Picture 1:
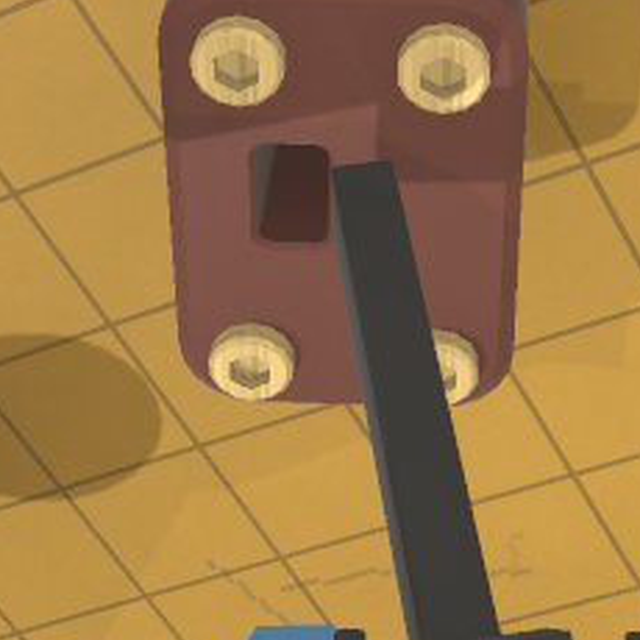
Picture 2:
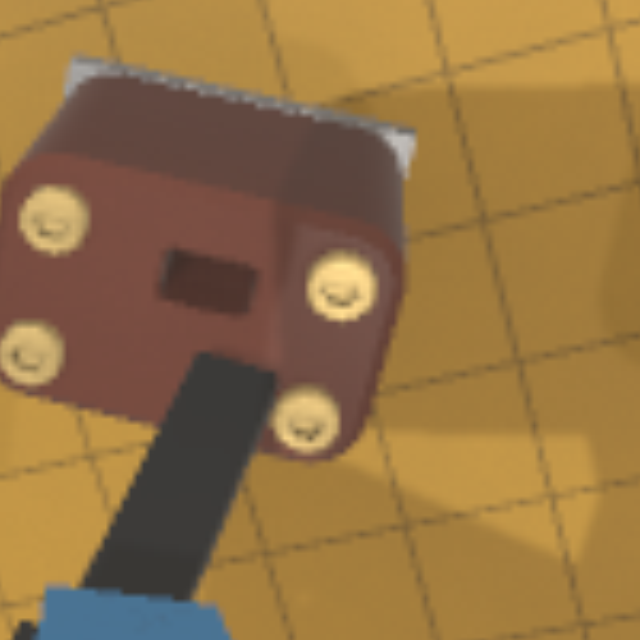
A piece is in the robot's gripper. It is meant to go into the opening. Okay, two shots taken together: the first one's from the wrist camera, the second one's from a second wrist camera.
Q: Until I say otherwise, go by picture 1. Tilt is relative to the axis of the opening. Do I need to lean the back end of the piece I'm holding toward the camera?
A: Yes.
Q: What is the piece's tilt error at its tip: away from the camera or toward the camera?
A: The tip is off by 6° toward the camera.
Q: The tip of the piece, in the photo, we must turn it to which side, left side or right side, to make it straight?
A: right
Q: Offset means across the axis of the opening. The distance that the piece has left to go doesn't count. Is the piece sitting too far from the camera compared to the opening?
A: No
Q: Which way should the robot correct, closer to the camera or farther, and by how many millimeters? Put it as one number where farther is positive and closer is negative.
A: +4.8 mm
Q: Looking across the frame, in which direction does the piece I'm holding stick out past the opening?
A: To the right.
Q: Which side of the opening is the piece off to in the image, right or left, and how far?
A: Right, 4.7 mm
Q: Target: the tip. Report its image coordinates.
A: (363, 204)
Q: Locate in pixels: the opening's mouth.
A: (292, 197)
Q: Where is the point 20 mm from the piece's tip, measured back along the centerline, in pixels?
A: (414, 451)
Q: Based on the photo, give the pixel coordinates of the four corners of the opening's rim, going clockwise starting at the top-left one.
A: (253, 146), (328, 149), (329, 247), (257, 244)
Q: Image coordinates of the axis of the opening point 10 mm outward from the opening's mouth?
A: (276, 291)
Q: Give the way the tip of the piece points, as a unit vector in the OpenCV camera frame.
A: [-0.20, -0.65, 0.74]
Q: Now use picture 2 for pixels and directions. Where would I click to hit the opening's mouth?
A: (207, 285)
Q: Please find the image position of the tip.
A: (235, 379)
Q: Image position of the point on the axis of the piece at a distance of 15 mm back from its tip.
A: (183, 492)
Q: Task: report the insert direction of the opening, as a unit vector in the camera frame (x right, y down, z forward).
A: [0.17, -0.36, 0.92]
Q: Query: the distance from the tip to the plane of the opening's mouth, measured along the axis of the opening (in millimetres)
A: 6.1
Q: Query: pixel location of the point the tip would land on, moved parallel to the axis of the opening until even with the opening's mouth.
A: (241, 349)
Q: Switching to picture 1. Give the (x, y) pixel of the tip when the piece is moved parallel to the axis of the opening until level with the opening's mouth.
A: (370, 149)
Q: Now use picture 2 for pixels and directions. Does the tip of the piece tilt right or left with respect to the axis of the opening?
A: Right
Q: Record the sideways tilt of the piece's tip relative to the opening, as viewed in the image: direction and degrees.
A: Right, 8°
